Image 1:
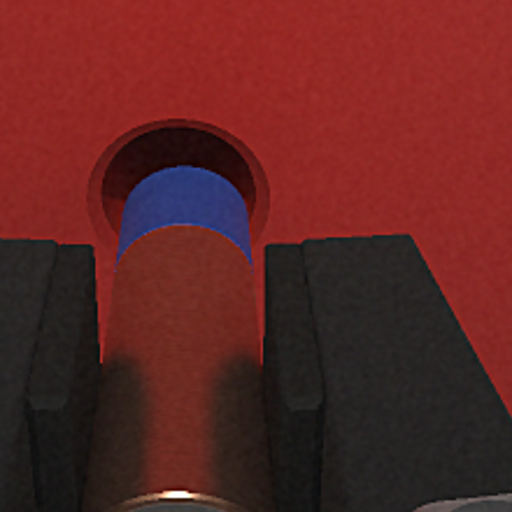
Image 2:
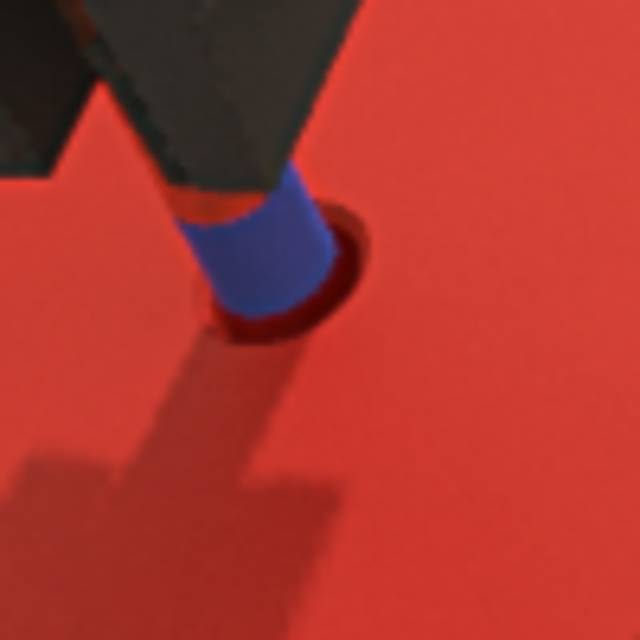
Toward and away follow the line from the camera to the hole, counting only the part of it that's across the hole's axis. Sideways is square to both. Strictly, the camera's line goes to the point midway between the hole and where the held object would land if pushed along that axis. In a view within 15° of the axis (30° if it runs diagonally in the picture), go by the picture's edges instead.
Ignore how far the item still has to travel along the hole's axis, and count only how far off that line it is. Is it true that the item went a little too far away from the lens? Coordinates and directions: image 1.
Yes
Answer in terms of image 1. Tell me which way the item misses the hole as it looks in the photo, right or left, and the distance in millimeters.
Right, 1 millimeter
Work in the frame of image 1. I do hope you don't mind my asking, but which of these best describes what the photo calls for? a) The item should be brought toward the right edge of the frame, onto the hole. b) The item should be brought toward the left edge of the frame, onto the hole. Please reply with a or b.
b
